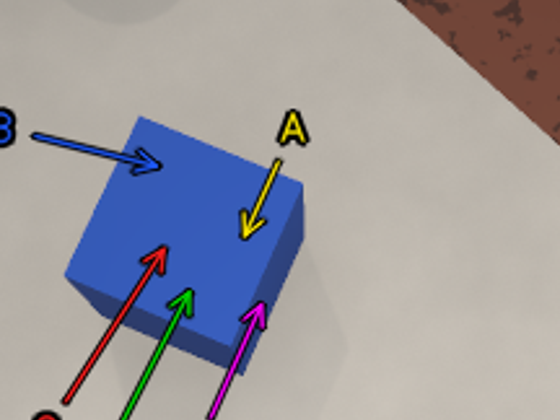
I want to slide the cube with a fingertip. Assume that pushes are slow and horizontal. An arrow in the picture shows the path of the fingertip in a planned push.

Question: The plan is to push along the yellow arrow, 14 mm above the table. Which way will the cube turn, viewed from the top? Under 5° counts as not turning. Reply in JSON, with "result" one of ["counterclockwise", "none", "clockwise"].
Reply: {"result": "clockwise"}
